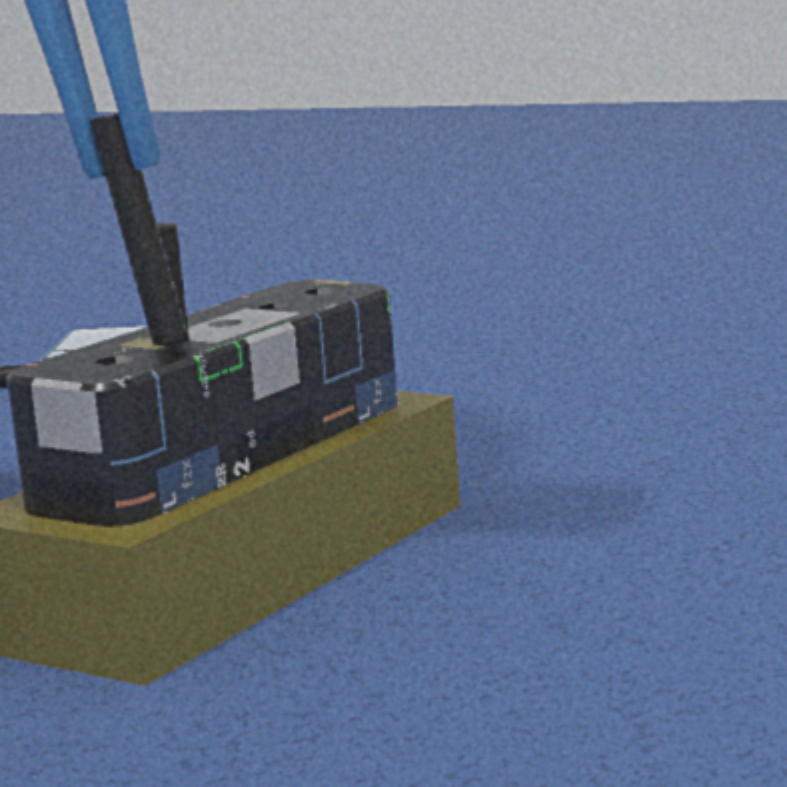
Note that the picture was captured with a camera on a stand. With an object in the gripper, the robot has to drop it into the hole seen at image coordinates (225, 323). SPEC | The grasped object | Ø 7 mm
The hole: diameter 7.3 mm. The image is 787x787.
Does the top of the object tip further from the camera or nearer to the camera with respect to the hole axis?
further

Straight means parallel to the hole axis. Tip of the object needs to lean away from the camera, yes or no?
Yes

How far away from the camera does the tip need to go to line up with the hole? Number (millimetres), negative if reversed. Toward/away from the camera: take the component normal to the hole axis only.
26

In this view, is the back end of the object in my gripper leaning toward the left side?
Yes

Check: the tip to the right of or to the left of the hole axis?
left

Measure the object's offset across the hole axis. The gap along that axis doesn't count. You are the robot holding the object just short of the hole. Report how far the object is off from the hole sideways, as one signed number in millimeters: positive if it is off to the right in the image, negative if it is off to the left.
-11 mm

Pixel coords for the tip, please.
(170, 340)

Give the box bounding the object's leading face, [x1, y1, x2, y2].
[152, 335, 188, 346]

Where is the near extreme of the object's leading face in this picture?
(170, 343)

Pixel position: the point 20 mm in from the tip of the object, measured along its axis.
(142, 241)

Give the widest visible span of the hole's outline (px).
35

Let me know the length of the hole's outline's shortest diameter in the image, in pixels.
7

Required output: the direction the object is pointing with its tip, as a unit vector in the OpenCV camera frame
[0.21, 0.95, 0.24]

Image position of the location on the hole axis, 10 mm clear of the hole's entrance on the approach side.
(220, 276)

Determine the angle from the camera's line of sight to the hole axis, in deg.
78

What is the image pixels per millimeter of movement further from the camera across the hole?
1.0

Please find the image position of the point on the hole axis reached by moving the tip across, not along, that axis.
(224, 308)

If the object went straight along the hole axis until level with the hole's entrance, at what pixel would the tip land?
(172, 356)
